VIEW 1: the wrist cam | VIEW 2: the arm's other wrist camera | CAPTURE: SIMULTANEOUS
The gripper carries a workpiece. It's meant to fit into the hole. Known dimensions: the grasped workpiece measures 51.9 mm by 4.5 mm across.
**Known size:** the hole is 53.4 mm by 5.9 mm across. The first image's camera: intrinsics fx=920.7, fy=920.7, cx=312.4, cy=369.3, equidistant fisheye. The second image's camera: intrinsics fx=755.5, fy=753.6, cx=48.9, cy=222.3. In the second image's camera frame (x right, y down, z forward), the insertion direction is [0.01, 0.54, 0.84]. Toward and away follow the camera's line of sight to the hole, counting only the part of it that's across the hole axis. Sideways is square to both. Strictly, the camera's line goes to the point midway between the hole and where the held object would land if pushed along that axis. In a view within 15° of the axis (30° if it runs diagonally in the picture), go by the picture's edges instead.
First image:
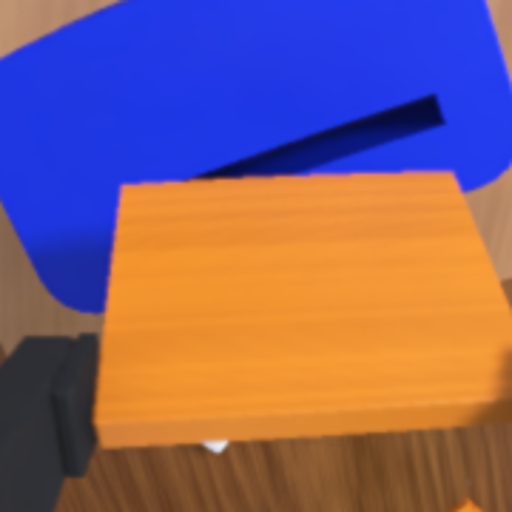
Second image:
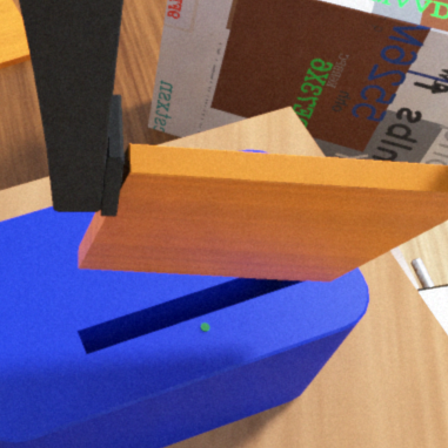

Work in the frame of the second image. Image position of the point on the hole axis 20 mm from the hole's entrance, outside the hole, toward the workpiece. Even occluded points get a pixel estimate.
(208, 261)

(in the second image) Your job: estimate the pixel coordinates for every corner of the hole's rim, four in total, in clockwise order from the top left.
(77, 330), (293, 259), (306, 280), (86, 354)

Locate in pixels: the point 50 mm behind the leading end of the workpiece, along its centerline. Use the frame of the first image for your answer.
(323, 416)

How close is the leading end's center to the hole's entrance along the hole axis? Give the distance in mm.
18.3 mm

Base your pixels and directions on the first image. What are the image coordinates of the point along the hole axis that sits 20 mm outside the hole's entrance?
(291, 191)

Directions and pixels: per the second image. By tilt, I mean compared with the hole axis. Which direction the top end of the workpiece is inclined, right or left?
It is inclined to the right.

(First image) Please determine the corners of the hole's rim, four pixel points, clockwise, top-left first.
(150, 192), (435, 93), (445, 124), (163, 221)

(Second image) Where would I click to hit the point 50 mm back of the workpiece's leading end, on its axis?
(310, 173)

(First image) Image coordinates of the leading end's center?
(289, 187)

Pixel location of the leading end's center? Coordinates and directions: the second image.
(205, 265)

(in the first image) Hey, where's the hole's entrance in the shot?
(295, 157)

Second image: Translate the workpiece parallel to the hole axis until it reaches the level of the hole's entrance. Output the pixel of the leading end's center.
(191, 305)

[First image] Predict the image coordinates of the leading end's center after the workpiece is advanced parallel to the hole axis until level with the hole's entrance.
(293, 156)

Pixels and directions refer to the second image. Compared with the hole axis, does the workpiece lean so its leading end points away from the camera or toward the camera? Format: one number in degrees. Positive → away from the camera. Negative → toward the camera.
+10.8

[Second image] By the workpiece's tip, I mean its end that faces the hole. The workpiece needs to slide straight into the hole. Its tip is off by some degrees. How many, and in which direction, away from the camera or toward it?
10.8 degrees, away from the camera.

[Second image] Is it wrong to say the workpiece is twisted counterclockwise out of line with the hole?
Yes

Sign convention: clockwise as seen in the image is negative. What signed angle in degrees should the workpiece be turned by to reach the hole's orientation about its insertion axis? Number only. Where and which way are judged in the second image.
20.3

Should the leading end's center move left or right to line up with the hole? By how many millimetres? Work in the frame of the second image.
Right, 0.4 mm

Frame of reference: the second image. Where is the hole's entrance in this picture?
(193, 305)

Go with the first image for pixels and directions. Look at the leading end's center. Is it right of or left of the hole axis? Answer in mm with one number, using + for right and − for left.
-0.4
